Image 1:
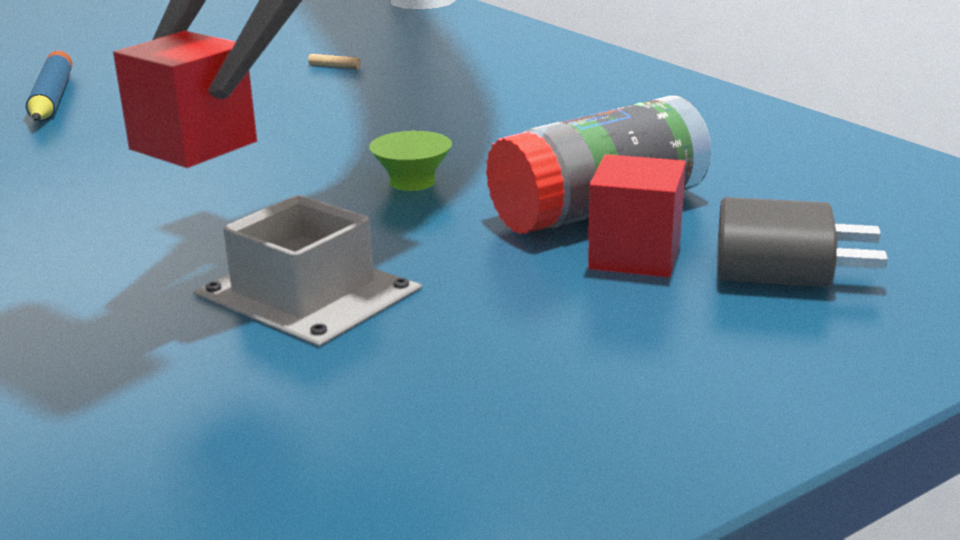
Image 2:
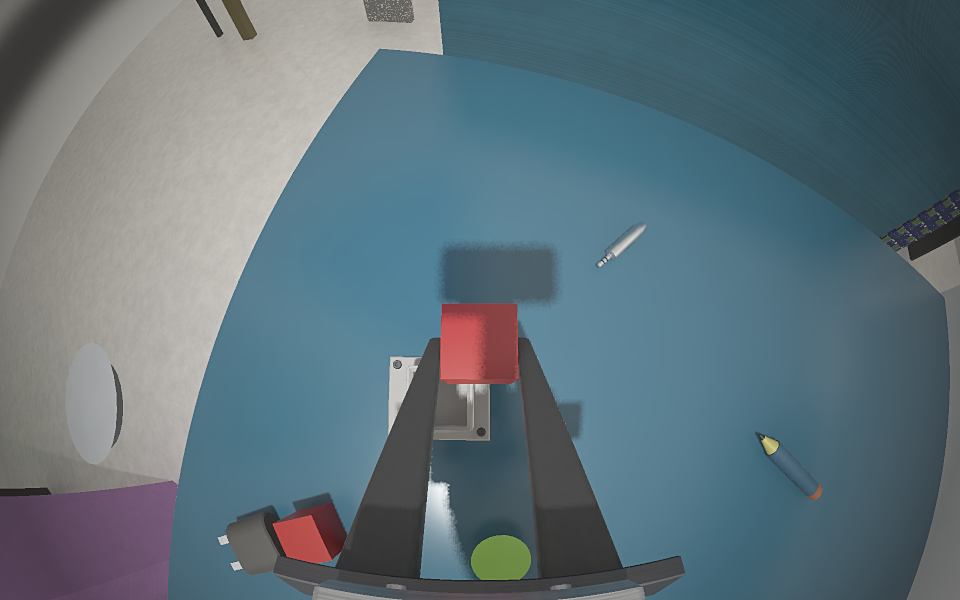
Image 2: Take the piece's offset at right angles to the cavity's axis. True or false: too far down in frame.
False
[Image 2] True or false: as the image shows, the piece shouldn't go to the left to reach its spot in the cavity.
False
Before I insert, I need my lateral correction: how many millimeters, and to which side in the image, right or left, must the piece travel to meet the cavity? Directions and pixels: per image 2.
23.4 mm, left
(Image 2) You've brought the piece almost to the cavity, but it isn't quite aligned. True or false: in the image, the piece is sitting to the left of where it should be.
False
